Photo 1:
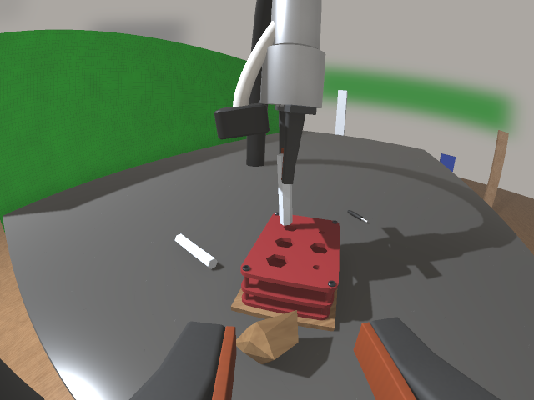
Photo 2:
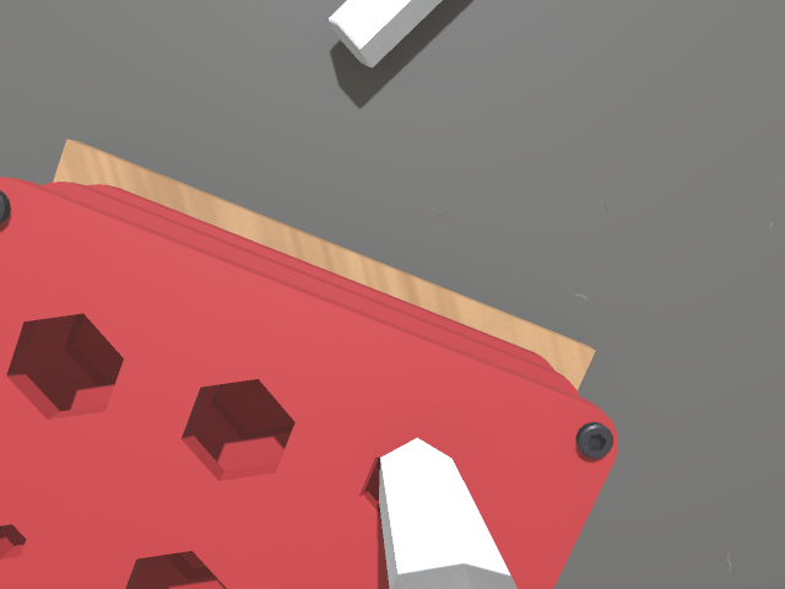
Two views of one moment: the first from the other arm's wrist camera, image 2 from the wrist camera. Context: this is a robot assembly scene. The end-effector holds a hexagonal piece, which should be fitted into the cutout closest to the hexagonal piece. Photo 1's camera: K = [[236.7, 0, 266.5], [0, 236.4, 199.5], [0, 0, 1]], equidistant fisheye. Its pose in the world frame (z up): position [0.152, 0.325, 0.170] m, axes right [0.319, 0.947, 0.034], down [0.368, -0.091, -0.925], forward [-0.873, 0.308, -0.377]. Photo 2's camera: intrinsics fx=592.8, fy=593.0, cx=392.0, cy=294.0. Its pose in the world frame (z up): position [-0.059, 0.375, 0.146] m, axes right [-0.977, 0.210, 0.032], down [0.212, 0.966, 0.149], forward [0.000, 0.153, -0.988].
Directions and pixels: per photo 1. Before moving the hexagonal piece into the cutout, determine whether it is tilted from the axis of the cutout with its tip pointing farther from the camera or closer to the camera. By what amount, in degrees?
closer, 1.1 deg
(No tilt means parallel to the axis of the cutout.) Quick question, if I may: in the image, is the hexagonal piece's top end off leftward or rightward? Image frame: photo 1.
It is off 5.2° leftward.
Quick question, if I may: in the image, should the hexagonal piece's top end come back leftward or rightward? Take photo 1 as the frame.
It should come back 5.2° rightward.
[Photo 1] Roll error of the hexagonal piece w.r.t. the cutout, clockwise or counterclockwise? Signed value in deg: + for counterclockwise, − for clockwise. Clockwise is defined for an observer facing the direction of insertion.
19.6
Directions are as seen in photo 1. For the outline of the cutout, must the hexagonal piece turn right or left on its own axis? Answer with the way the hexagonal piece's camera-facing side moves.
left
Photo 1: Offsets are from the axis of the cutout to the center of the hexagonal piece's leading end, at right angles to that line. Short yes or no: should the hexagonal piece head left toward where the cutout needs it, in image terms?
No
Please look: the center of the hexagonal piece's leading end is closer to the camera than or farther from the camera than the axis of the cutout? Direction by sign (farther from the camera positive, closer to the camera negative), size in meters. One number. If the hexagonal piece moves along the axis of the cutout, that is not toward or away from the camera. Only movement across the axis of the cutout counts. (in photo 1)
0.0007
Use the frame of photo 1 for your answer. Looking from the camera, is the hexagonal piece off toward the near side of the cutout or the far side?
Far side
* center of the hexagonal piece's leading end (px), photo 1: (286,222)
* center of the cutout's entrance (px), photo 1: (290,227)
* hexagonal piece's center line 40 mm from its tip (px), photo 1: (285,187)
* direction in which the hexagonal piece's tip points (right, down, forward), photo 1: [0.05, 0.94, 0.35]
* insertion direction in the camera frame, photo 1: [-0.03, 0.93, 0.38]
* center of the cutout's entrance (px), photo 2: (402,490)
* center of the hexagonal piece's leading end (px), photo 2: (415,477)
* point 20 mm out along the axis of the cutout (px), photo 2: (409,555)
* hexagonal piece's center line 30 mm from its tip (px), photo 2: (442,570)
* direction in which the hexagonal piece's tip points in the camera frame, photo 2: [-0.07, -0.07, 1.00]
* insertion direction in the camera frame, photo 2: [-0.03, -0.15, 0.99]
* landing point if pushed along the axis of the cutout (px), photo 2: (413,464)
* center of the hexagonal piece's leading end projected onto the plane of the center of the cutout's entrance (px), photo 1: (285,227)
